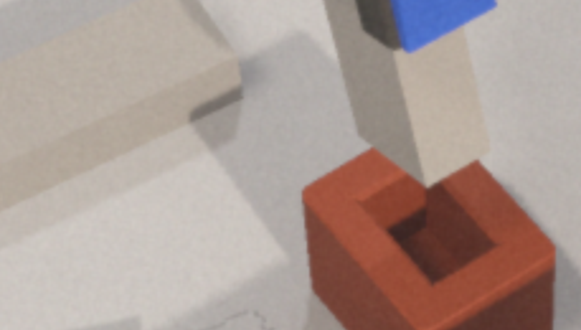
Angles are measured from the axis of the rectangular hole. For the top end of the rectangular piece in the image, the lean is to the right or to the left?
left
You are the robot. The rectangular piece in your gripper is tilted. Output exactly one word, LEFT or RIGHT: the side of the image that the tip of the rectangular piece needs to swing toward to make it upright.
LEFT
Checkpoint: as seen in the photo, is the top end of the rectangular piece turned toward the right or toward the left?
left
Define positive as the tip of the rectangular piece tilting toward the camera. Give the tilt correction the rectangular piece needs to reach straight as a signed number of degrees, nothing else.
-18.3
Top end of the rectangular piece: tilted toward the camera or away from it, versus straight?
Away
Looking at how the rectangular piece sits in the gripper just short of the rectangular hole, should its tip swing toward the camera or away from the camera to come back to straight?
Its tip should swing 18.3° away from the camera.
